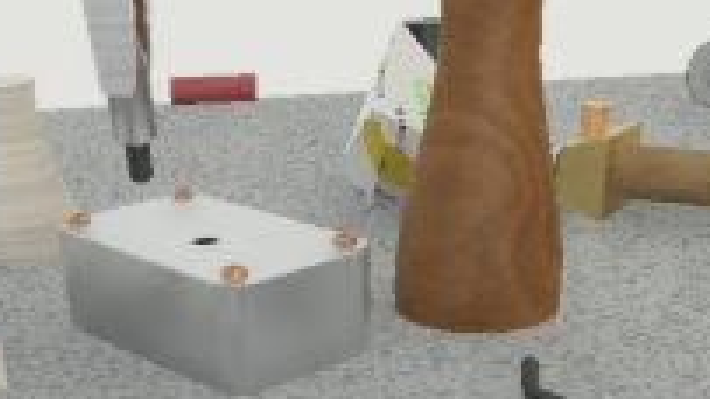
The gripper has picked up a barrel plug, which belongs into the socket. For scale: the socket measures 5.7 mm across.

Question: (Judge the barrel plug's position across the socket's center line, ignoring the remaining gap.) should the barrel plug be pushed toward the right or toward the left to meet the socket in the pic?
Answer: toward the right

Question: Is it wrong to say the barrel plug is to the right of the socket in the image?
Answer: Yes

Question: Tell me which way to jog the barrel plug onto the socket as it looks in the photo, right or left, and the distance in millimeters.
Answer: Right, 12.9 millimeters

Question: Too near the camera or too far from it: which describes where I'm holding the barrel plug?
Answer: Too far from it.

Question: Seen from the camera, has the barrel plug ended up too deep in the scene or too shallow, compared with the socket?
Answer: Too deep
